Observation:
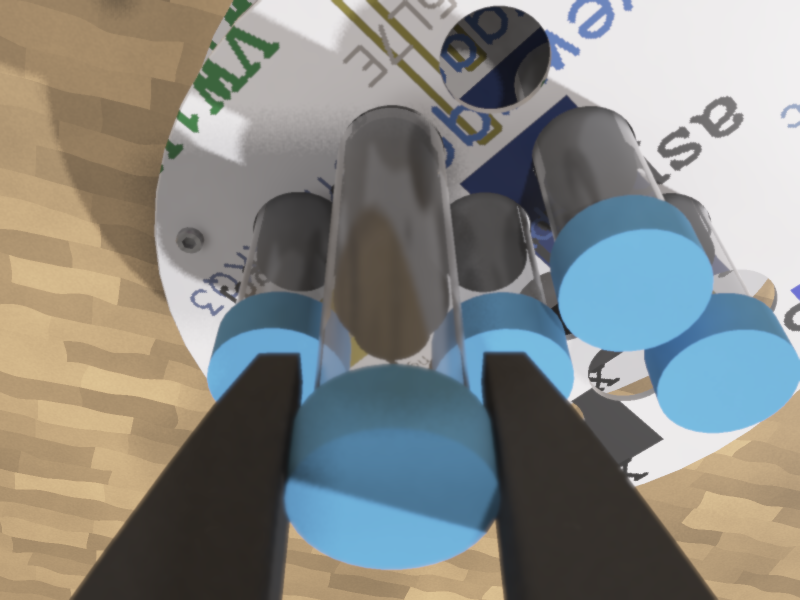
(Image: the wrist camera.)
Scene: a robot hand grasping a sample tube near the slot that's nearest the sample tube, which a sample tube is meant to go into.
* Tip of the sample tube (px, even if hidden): (390, 154)
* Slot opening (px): (392, 153)
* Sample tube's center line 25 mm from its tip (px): (391, 225)
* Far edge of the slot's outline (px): (391, 199)
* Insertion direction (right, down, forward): [0.00, -0.61, 0.80]
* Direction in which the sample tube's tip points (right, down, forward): [-0.01, -0.60, 0.80]
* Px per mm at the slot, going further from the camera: 4.5
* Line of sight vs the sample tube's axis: 27°
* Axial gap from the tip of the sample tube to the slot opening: 0.82 cm
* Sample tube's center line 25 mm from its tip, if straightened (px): (390, 226)
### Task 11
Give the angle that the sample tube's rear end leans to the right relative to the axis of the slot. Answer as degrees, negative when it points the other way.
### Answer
0
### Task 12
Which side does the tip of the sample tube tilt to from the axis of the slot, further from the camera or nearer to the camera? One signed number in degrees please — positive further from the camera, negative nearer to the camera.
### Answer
0
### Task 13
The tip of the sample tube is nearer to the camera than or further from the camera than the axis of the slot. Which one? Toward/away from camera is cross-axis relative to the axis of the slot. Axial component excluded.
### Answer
Nearer
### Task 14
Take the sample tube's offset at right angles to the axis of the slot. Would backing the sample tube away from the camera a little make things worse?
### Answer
No
